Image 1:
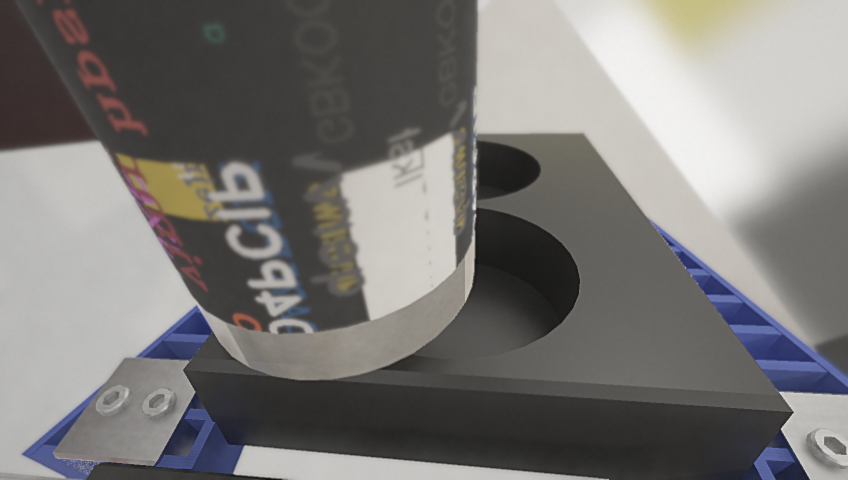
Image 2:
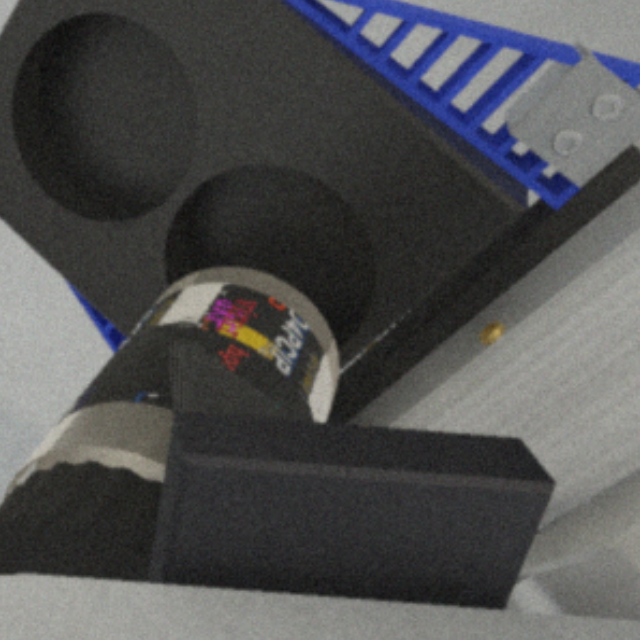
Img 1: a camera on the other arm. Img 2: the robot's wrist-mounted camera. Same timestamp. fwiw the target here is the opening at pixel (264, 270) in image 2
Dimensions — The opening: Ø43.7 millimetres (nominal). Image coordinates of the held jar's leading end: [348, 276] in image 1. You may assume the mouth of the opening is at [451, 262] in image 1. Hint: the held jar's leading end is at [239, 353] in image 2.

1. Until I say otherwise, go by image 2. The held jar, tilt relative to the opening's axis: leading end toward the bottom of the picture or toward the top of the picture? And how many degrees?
3.0° up

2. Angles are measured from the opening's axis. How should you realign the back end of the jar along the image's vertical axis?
Tilt it up

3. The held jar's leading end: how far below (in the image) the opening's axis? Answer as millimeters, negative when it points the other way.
18.3

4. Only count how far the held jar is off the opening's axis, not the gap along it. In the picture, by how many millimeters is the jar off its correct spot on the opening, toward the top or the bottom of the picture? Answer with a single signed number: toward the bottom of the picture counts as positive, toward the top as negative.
+18.3 mm

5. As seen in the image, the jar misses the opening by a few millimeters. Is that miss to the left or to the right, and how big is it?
To the left, 2.7 mm

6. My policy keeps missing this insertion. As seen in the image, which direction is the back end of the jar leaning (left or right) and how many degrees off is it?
Right, 2.9 degrees
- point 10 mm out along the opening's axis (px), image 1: [451, 214]
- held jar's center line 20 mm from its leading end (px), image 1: [321, 165]
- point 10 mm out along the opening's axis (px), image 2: [250, 286]
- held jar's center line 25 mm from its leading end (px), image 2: [206, 414]
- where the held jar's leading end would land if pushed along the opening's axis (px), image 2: [243, 348]
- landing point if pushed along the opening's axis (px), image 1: [350, 289]

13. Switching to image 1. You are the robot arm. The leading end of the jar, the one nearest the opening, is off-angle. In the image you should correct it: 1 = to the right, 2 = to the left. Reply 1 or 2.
2

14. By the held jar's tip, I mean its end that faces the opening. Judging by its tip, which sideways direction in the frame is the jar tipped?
Right
